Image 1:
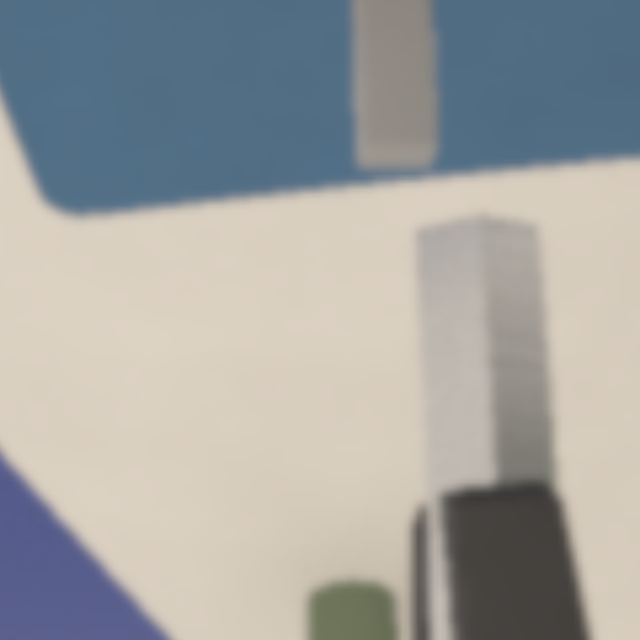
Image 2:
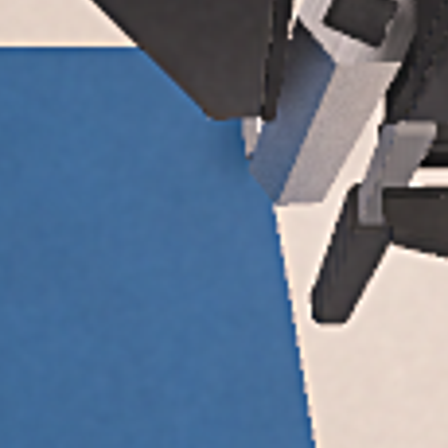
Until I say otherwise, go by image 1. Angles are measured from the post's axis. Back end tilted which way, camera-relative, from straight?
Toward the camera.

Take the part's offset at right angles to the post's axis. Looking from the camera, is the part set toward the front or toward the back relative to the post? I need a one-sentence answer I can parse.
It is set toward the back.

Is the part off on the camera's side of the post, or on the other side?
the other side

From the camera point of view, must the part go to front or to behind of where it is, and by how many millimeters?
To front, 20.5 mm

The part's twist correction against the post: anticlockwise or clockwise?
The twist correction is anticlockwise.

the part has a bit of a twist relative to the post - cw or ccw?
cw

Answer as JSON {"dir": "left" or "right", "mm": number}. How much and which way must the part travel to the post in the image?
{"dir": "left", "mm": 6.8}
